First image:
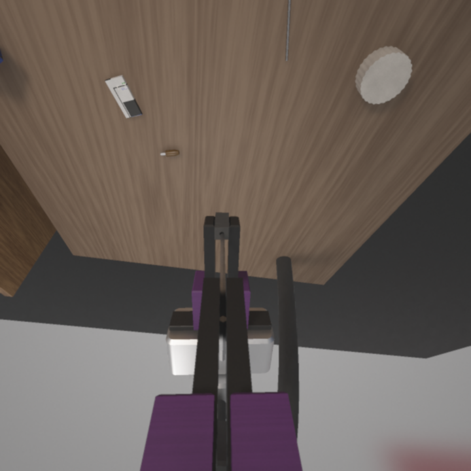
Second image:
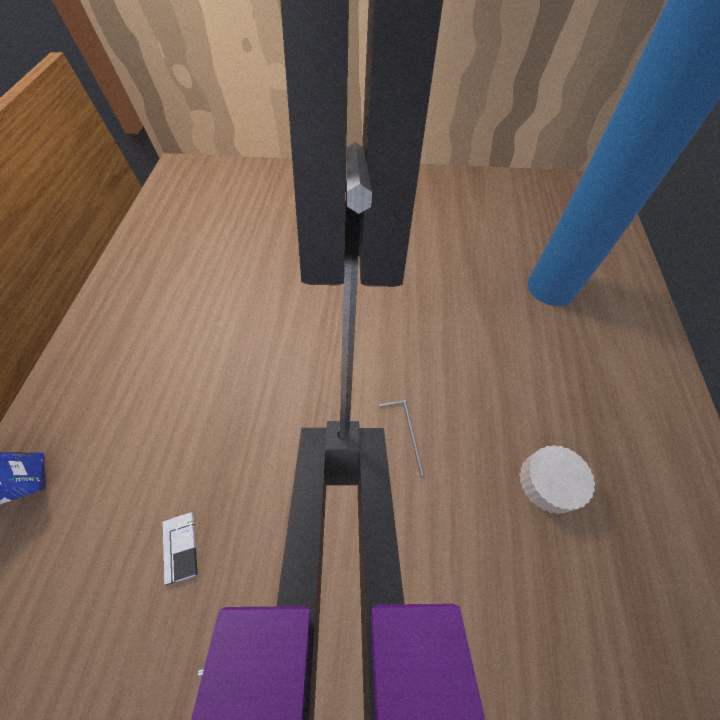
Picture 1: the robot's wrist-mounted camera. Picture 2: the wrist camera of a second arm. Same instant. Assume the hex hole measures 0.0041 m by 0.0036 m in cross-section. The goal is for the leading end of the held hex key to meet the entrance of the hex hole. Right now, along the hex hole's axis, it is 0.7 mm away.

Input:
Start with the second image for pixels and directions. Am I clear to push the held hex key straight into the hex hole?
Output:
Not yet. Swing the held hex key's back end 4 degrees toward the viewer, pivoting on its tip. Move the held hex key 0.5 mm to the left and 0.9 mm away from the viewer. Then slide it straight in.
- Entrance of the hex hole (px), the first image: [221, 233]
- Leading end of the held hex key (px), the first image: [222, 235]
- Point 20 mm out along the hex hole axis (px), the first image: [221, 249]
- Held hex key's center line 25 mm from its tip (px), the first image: [222, 253]
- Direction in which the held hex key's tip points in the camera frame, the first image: [-0.05, -0.50, 0.86]
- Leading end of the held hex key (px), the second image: [344, 435]
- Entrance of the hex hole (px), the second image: [342, 434]
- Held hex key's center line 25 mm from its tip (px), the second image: [346, 380]
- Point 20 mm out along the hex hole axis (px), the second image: [343, 395]
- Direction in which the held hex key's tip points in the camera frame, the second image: [-0.05, 0.78, 0.63]
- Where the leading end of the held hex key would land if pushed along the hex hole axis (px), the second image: [344, 436]
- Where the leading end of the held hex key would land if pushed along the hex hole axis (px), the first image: [222, 234]
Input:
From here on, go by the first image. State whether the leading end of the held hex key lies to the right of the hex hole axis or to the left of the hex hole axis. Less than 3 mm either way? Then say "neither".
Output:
neither
